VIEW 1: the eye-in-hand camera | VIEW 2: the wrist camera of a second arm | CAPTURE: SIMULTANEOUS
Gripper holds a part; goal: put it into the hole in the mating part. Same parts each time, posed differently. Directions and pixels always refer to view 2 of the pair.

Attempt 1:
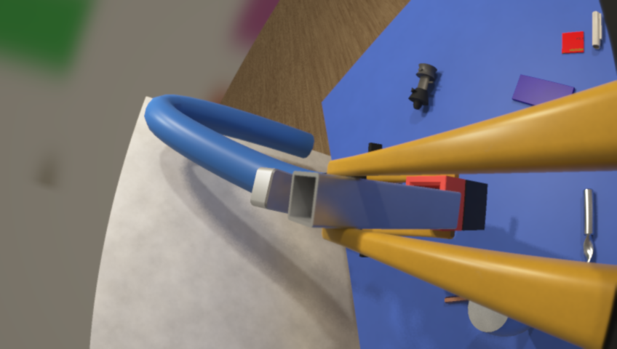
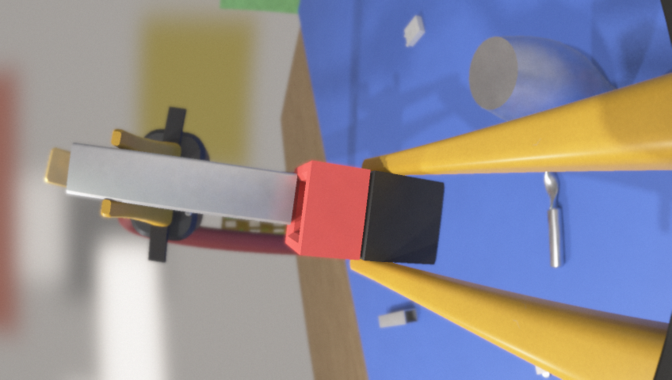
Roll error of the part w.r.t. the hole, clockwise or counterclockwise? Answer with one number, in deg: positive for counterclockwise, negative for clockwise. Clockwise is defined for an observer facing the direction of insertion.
-4
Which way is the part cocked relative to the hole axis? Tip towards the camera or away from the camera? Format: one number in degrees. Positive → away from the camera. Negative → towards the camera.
0
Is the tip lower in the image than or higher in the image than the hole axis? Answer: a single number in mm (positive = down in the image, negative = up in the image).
-3
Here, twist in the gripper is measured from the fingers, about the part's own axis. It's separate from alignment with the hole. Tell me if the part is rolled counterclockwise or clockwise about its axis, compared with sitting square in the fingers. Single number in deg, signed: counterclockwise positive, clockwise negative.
-4
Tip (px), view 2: x=290, y=198
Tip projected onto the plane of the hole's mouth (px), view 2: x=290, y=198

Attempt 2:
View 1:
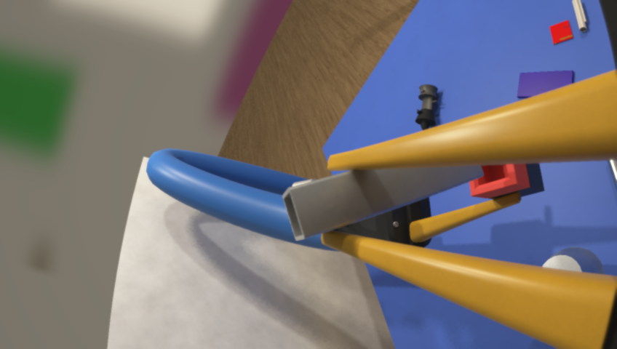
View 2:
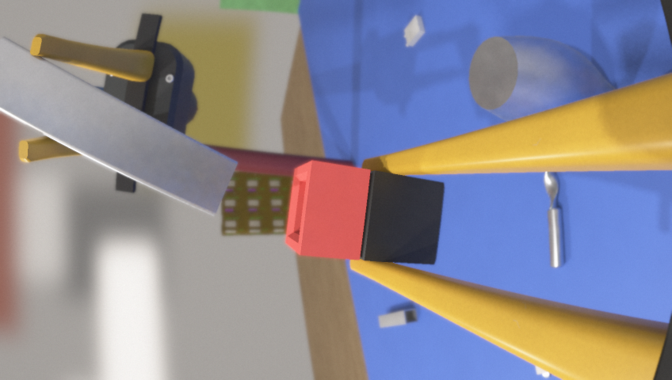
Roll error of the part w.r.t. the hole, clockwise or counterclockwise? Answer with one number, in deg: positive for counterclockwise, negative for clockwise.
0
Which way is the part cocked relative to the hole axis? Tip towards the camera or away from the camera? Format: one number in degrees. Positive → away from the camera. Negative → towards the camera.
20
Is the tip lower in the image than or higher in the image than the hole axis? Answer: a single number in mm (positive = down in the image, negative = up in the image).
-3
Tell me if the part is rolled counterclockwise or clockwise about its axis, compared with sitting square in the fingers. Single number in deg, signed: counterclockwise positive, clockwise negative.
11
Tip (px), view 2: x=218, y=187
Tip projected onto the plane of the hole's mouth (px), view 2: x=297, y=197

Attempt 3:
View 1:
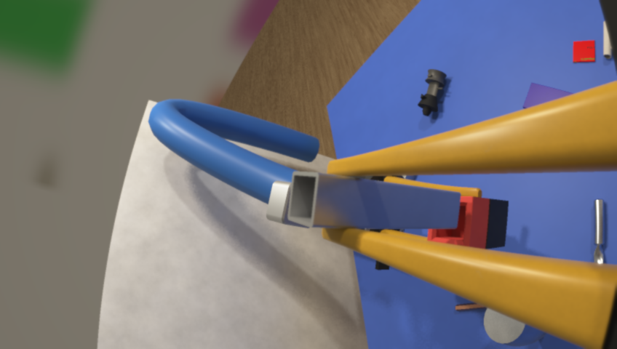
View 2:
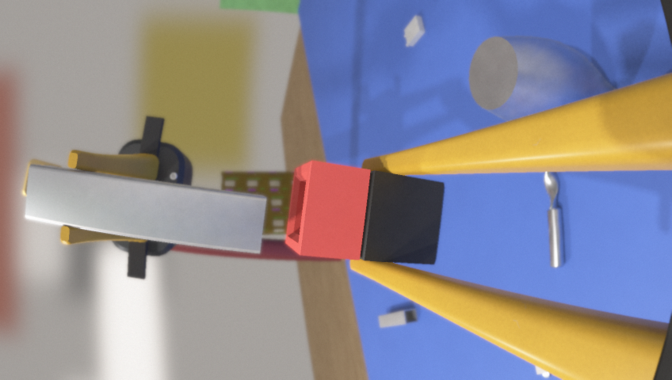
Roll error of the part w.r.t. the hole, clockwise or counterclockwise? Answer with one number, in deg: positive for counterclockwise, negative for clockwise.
-3
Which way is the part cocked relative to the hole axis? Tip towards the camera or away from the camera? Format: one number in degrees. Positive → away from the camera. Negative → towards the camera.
0
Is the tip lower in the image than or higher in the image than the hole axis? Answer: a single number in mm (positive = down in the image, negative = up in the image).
8
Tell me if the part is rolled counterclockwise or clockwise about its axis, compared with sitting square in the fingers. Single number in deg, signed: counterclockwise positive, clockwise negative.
-3
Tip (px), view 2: x=261, y=222
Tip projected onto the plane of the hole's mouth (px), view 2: x=291, y=226

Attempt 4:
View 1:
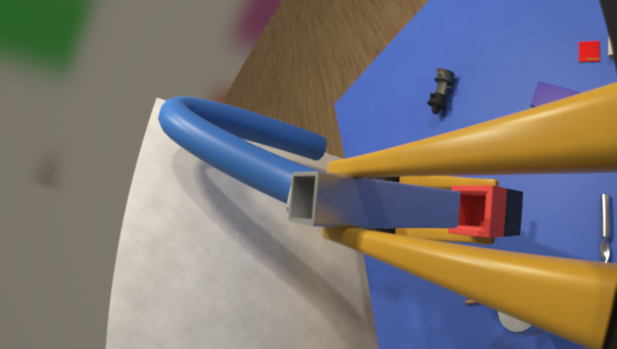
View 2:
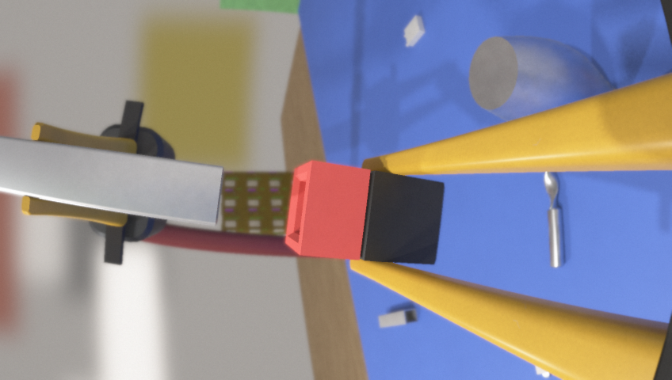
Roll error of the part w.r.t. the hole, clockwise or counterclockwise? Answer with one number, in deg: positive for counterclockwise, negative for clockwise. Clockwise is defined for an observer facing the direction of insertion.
0
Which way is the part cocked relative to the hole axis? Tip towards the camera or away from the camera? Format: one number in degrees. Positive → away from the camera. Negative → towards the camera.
0
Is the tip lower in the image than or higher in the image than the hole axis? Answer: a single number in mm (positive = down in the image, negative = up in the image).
0
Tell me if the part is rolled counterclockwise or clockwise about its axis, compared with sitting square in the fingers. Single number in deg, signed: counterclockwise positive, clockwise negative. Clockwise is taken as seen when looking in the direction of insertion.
0
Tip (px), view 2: x=219, y=196
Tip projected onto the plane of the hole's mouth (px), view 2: x=296, y=206

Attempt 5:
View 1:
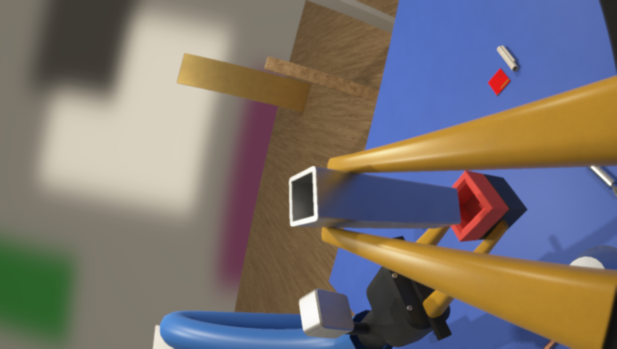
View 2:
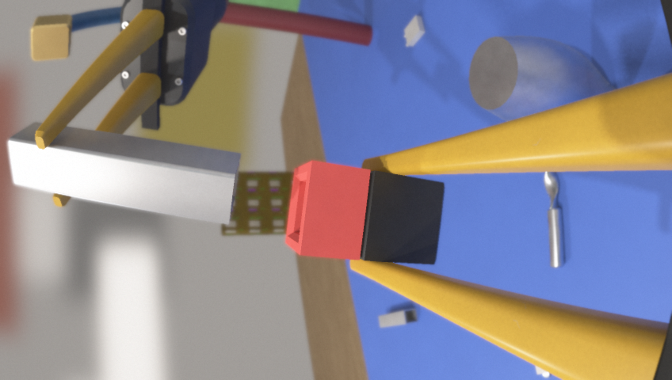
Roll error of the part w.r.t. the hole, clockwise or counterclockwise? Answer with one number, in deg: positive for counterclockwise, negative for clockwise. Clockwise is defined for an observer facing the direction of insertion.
-30
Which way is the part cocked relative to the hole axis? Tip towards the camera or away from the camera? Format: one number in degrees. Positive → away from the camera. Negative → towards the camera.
-3
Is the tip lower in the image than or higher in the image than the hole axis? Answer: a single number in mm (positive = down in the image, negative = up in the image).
-4
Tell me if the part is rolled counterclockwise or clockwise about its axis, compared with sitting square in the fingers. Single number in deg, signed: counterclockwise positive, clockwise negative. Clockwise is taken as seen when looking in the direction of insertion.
14
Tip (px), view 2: x=235, y=187
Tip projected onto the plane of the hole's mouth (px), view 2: x=297, y=196
